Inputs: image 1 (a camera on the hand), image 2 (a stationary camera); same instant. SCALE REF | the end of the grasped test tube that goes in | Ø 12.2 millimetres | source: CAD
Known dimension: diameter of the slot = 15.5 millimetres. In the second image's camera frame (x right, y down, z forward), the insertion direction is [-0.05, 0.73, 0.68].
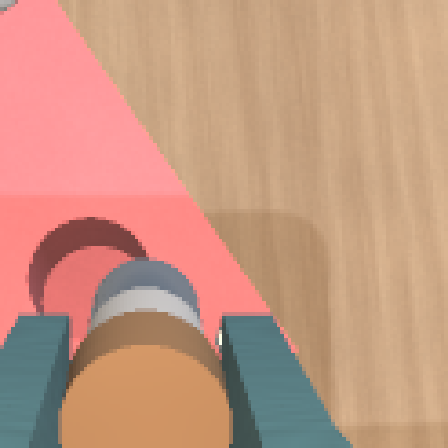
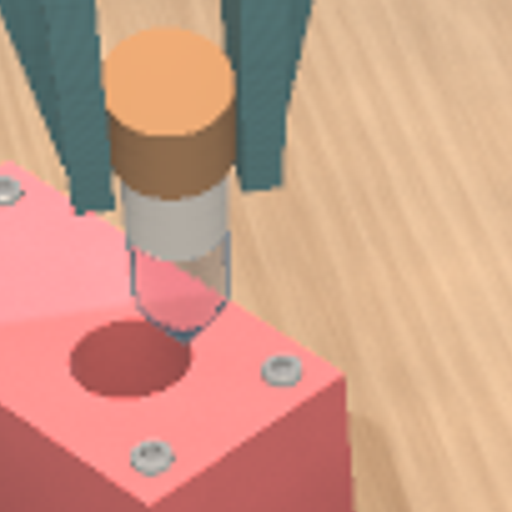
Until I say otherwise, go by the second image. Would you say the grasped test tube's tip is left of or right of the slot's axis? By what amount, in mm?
7.0 mm right
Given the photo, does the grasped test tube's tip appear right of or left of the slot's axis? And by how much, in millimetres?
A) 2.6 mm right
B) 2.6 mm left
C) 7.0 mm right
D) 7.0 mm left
C
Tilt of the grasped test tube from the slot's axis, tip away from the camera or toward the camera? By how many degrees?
19° away
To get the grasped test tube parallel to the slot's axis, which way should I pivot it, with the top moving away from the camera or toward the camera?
Away
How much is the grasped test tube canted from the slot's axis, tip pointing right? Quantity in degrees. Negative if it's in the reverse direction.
-1
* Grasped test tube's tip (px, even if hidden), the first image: (145, 290)
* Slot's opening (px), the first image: (90, 278)
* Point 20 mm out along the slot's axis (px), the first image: (82, 256)
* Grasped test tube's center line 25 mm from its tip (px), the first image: (145, 341)
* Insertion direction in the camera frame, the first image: [0.01, 0.33, 0.94]
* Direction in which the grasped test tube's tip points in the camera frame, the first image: [0.00, 0.00, 1.00]
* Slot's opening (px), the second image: (130, 358)
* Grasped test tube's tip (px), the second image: (184, 332)
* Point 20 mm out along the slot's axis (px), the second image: (113, 236)
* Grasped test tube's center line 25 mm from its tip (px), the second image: (177, 226)
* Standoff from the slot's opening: 4.6 mm
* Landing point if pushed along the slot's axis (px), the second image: (188, 360)
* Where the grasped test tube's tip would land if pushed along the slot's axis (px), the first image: (145, 294)
